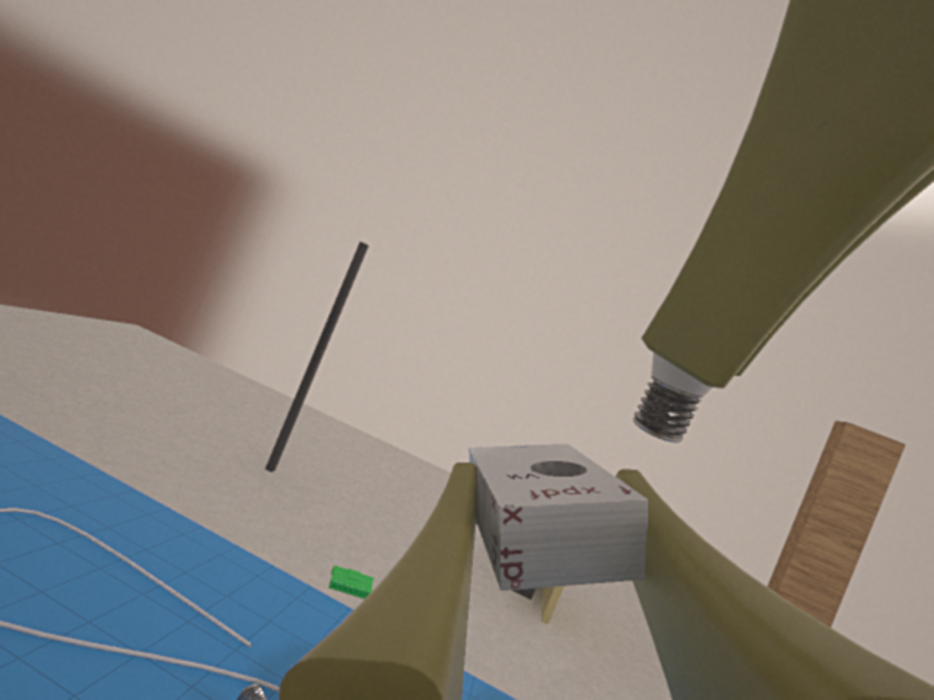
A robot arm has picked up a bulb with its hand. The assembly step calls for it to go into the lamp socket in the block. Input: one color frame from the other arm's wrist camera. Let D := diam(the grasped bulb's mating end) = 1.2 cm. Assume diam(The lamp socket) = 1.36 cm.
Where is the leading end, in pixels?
(656, 430)
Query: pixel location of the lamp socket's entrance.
(558, 468)
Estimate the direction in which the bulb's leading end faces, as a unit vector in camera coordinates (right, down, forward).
[-0.30, 0.92, 0.26]
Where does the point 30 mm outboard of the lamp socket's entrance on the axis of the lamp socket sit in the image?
(558, 344)
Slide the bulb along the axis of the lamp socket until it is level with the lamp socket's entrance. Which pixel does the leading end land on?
(656, 473)
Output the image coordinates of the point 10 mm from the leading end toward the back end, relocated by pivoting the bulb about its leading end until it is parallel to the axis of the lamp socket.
(656, 387)
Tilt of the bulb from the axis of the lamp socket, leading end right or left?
left
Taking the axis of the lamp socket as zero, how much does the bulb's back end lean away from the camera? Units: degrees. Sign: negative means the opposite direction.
-8.2
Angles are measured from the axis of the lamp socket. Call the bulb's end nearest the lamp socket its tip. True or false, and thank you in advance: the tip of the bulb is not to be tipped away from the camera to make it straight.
True
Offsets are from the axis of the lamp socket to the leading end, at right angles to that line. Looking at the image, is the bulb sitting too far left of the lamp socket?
No
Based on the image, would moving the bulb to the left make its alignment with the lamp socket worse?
No
